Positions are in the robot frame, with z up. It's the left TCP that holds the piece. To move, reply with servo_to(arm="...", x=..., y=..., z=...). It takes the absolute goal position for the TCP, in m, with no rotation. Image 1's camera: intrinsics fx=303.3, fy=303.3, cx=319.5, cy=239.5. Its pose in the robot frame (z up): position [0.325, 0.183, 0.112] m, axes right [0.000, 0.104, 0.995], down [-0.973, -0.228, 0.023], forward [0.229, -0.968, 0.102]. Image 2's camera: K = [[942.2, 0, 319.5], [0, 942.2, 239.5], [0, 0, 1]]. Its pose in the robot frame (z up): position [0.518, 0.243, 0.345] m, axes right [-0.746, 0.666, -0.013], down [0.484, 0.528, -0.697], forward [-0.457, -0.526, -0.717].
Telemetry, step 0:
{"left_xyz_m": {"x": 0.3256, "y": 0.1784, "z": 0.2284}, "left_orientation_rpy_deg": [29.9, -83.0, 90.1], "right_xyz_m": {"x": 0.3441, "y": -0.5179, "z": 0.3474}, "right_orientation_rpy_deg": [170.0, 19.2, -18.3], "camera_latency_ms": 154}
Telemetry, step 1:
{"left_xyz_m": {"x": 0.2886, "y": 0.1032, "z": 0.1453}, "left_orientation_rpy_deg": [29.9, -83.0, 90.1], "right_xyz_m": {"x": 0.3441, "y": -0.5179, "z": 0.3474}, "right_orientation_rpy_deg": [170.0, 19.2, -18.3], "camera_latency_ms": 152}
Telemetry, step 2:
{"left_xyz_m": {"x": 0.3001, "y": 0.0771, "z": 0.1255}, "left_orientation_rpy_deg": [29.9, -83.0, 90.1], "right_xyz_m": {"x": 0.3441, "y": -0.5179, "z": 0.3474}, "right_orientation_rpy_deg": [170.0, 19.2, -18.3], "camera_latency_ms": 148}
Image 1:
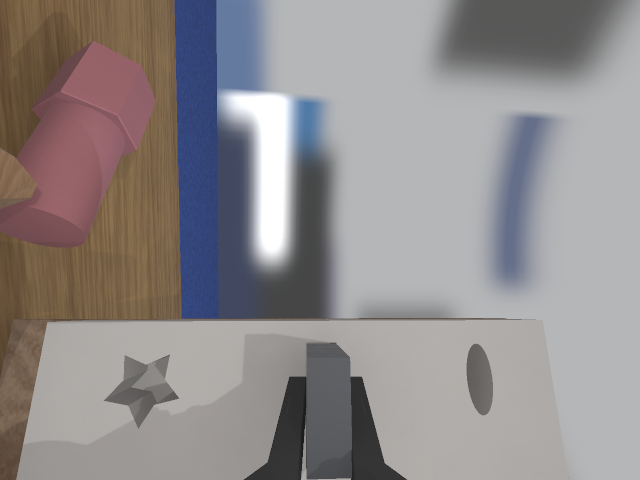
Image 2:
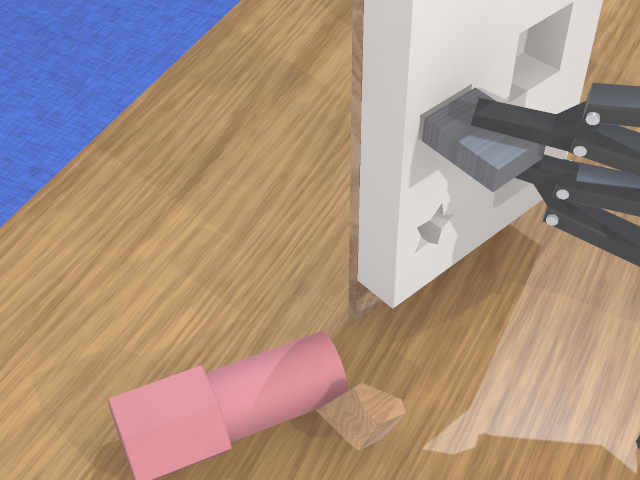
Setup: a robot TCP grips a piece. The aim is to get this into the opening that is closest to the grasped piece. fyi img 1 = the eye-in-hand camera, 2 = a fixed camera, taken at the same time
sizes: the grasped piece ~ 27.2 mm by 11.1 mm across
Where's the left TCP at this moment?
{"x": 0.3001, "y": 0.0771, "z": 0.1255}
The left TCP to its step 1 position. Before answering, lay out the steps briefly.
Now at {"x": 0.3001, "y": 0.0771, "z": 0.1255}
Move by {"x": -0.0115, "y": 0.0261, "z": 0.0198}
x: 0.3001 - 0.0115 = 0.2886
y: 0.0771 + 0.0261 = 0.1032
z: 0.1255 + 0.0198 = 0.1453
Answer: servo_to(arm="left", x=0.2886, y=0.1032, z=0.1453)
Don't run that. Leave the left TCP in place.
servo_to(arm="left", x=0.3001, y=0.0771, z=0.1255)
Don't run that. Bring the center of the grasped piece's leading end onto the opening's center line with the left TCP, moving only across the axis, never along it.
servo_to(arm="left", x=0.3001, y=0.0771, z=0.1255)
